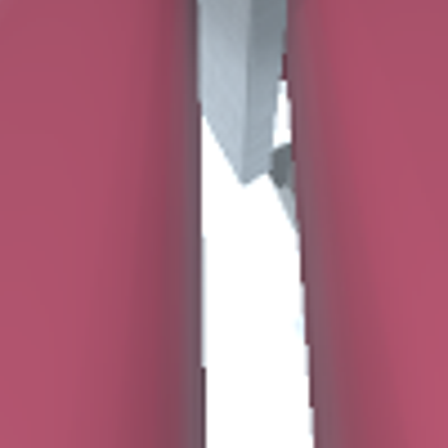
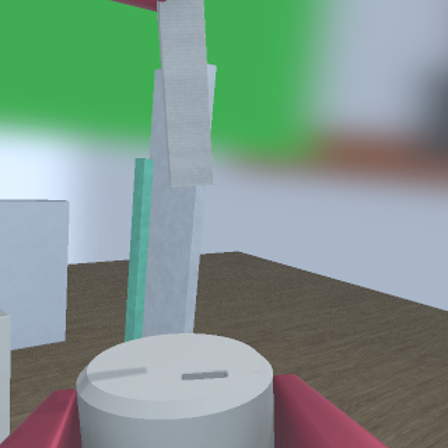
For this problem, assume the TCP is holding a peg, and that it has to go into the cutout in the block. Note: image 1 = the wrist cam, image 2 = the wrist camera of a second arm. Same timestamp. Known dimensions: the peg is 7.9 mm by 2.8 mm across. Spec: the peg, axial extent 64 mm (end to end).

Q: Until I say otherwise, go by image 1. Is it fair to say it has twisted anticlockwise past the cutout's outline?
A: Yes
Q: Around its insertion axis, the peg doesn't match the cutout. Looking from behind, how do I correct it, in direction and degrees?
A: Clockwise by 5.2°
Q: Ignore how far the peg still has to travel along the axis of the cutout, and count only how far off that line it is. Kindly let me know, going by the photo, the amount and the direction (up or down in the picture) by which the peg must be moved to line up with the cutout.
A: Up, 3 mm
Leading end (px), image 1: (233, 134)
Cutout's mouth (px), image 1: (294, 187)
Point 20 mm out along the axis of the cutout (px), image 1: (300, 137)
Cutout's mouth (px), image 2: (204, 374)
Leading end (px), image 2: (191, 185)
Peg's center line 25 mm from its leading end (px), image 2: (182, 41)
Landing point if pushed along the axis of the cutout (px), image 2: (199, 361)
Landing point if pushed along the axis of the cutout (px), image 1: (234, 223)
